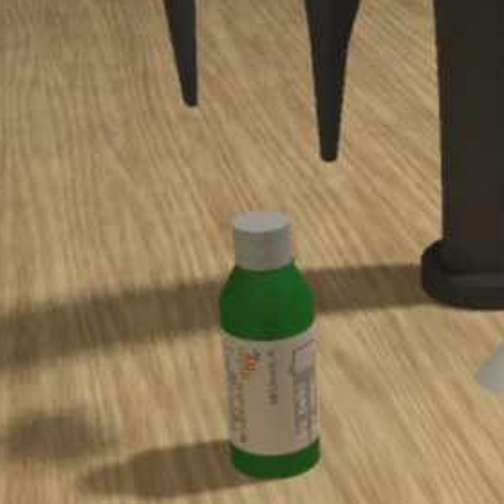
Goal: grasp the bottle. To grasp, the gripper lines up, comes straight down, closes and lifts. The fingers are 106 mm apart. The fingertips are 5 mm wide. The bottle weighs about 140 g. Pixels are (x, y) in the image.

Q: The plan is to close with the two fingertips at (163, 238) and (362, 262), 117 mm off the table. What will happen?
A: It's held firmly, and lifts cleanly.
